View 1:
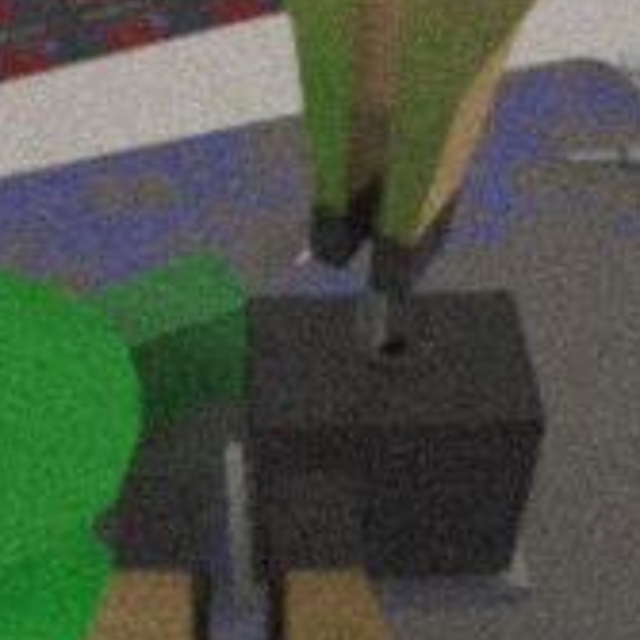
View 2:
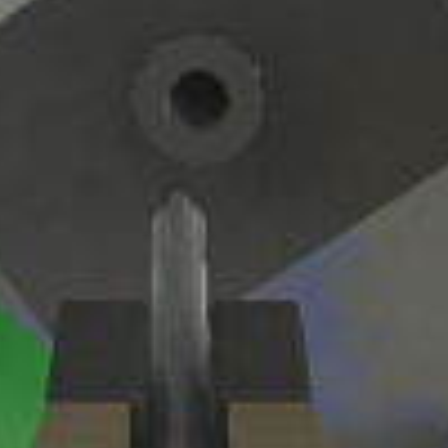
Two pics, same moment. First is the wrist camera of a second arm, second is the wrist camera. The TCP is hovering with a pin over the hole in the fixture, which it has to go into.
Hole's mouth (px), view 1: (394, 344)
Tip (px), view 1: (365, 360)
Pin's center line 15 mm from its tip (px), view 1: (372, 314)
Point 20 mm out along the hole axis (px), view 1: (403, 269)
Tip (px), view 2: (179, 194)
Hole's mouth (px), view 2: (198, 100)
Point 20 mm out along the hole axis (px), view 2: (178, 147)
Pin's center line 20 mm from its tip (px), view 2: (179, 285)
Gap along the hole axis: 2.2 mm
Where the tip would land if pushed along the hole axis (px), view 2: (181, 188)
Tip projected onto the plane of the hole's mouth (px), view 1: (364, 368)
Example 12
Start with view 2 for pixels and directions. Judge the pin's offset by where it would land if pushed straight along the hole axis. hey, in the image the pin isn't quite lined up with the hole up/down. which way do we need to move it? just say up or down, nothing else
up
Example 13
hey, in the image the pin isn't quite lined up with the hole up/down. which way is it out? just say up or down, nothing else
down
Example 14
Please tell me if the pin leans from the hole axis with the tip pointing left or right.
Left
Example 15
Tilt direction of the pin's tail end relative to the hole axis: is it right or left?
Right
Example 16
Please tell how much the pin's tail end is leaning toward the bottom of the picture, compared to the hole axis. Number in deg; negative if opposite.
9
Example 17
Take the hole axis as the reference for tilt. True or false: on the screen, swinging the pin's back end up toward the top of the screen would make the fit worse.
False
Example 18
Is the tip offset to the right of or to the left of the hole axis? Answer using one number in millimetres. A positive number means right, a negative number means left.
-1.7
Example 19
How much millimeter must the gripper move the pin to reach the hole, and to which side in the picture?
1.7 mm to the right
